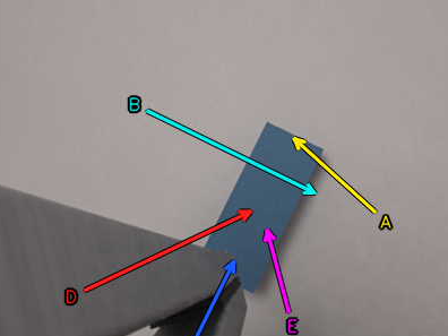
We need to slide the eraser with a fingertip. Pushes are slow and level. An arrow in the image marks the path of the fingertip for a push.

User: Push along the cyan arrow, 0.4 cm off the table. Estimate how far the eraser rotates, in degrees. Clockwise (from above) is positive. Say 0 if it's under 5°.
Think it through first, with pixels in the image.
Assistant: The push goes from (147, 111) to (314, 192).
In the image, it goes mostly right.
The center of mass is at (261, 206).
The push's line passes above the center of mass.
Pushing right, above the center of mass, turns it clockwise.
Answer: 56
